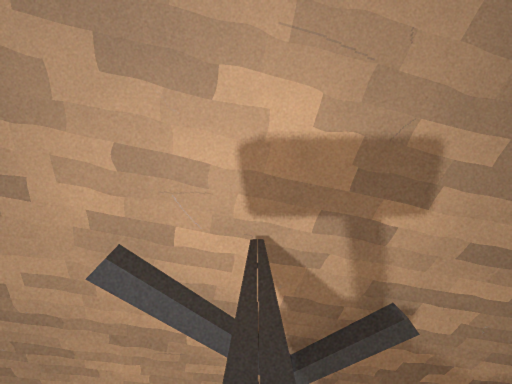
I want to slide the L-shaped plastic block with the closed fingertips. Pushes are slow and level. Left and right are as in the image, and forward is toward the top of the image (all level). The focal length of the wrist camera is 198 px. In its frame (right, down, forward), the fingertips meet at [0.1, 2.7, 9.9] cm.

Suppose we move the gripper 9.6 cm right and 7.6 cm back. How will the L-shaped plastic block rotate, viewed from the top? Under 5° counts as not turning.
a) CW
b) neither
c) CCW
a

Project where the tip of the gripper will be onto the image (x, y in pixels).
[402, 337]

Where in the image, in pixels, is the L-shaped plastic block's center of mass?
[264, 336]

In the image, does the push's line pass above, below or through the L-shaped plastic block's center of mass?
Above it

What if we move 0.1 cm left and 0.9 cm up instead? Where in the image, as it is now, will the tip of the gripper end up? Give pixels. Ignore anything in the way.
[254, 258]

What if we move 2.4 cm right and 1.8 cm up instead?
[315, 274]
